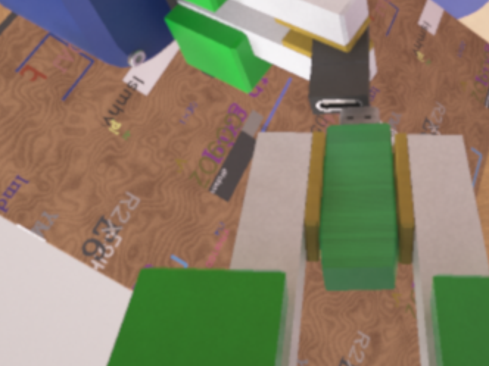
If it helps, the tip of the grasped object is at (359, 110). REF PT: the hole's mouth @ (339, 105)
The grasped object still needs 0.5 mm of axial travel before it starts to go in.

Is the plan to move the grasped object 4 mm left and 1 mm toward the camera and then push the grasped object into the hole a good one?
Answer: Not yet. Swing the grasped object's tail end 16° away from the camera, pivoting on its tip. Then make that move, and push it straight in.

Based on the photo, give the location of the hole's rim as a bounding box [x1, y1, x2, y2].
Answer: [318, 100, 360, 109]

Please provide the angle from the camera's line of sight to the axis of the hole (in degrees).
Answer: 58°

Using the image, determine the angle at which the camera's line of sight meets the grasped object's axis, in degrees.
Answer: 43°

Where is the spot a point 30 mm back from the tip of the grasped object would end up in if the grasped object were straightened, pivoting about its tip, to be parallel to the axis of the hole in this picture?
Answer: (358, 261)

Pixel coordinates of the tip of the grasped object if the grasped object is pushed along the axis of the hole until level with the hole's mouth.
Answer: (359, 108)
